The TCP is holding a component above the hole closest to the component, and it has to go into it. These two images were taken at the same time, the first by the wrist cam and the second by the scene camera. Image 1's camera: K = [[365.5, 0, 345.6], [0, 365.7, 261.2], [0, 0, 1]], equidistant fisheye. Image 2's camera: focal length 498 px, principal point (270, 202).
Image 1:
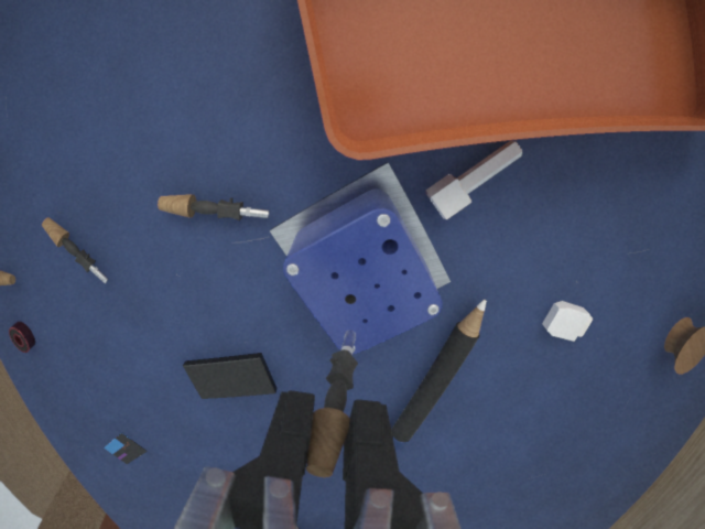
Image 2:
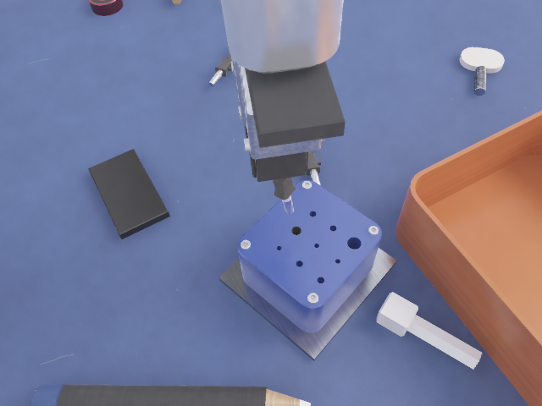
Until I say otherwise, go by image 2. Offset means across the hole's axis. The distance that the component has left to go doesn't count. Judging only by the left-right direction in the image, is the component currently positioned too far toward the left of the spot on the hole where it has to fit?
Yes
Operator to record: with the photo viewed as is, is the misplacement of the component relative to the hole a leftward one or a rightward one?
Leftward
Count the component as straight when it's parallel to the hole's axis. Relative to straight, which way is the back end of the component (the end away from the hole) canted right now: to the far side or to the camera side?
Far side
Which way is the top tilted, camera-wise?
Away from the camera.
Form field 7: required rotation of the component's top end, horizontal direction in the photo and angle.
Right, 8°
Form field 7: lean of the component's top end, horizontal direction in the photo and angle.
Left, 8°
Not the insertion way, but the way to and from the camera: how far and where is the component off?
1.5 mm too close to the camera
